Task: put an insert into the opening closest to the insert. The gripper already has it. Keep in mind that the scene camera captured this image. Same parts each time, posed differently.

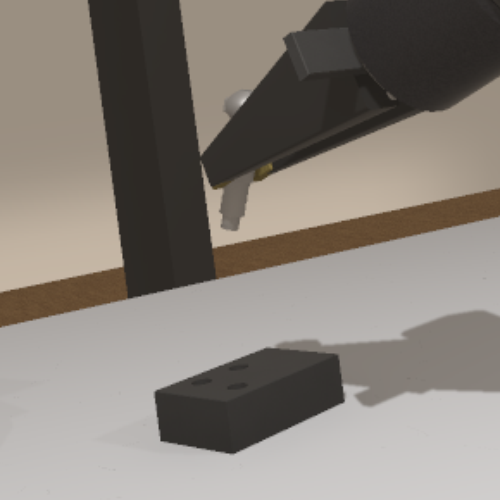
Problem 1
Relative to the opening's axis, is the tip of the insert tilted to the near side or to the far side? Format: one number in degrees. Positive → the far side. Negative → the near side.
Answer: 5

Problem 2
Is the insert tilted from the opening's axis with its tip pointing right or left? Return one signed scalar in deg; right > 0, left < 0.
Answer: -17
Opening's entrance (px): [238, 367]
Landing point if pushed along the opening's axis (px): [247, 364]

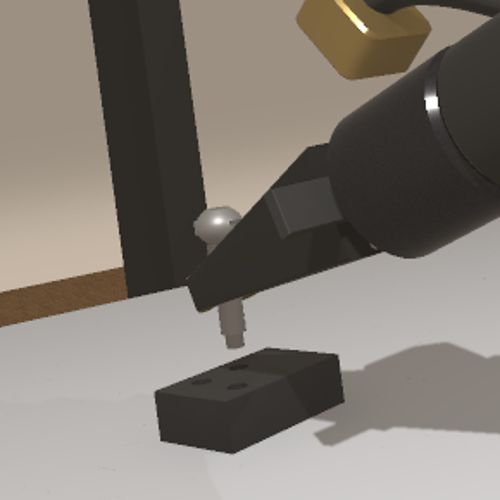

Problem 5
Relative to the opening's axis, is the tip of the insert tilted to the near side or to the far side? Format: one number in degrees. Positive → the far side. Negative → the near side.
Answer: 0

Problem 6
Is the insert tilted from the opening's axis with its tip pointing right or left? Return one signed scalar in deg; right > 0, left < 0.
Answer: 0
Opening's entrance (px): [238, 367]
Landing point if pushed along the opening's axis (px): [238, 367]

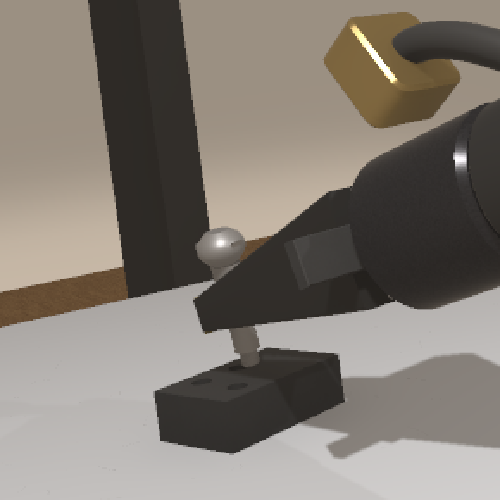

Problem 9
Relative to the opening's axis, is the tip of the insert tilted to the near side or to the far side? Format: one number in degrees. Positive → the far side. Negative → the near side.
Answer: 5

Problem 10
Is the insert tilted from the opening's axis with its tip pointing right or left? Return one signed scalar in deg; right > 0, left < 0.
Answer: 7
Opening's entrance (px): [238, 367]
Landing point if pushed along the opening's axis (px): [251, 364]

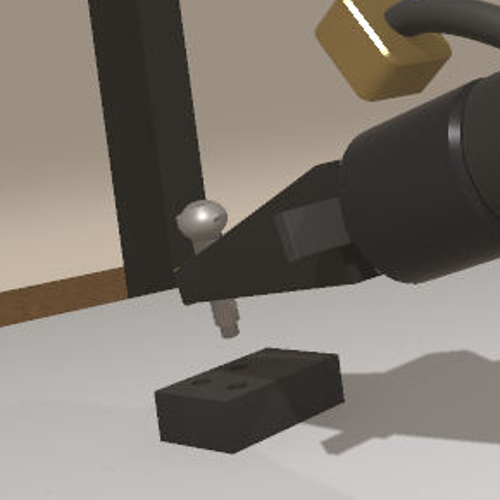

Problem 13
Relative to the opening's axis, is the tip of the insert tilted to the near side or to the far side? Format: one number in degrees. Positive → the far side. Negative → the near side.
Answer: 10

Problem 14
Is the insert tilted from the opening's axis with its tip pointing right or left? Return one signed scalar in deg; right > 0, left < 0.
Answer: 6
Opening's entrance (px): [238, 367]
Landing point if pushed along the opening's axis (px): [235, 367]

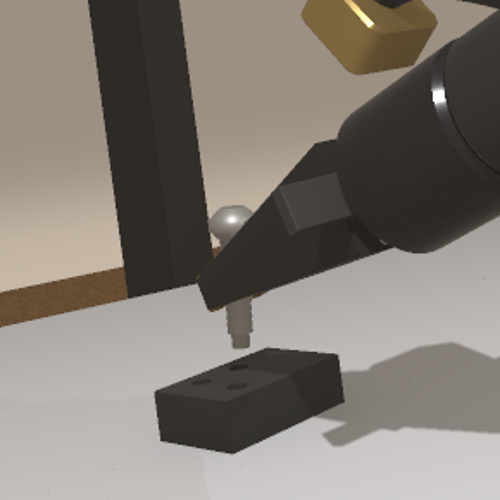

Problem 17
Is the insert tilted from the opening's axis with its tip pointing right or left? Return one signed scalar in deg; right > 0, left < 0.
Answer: -4
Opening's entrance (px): [238, 367]
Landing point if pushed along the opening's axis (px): [243, 368]

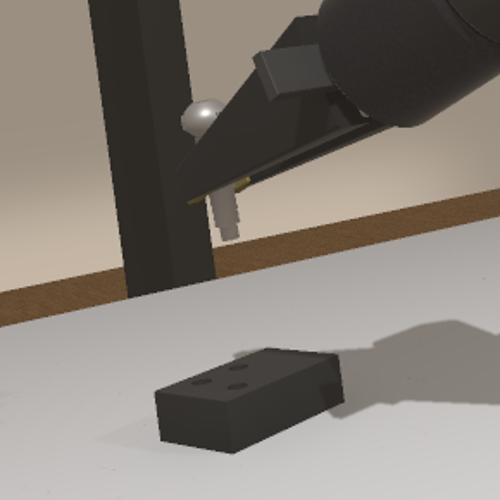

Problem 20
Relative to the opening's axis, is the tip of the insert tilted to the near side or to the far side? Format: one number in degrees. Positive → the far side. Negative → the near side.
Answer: 3

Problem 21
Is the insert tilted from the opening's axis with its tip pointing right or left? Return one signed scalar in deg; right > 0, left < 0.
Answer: 4
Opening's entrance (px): [238, 367]
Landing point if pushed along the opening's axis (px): [247, 366]

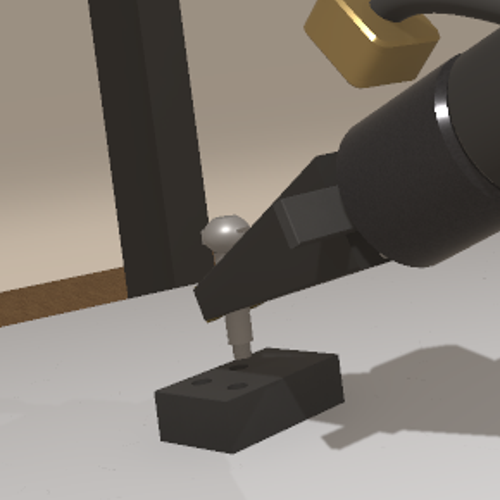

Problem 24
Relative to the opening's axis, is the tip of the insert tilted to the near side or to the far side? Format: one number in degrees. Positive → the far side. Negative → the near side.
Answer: -2

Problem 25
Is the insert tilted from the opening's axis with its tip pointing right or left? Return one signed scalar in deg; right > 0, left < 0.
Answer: 0
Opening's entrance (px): [238, 367]
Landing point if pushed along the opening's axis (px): [244, 368]

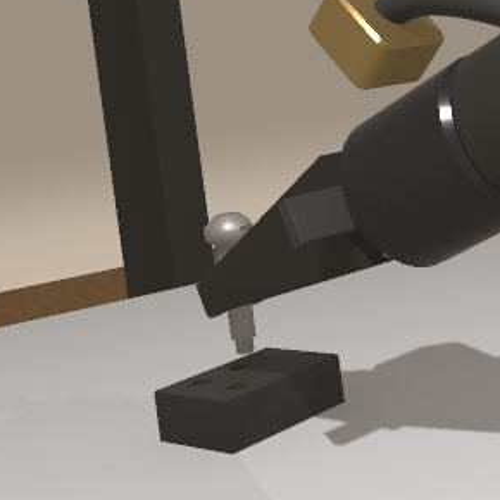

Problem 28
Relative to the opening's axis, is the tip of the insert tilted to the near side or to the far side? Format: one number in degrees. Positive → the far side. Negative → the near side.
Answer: 0

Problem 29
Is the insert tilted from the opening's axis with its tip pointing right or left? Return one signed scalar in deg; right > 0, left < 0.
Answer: 0
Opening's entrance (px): [238, 367]
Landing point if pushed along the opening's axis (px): [247, 365]
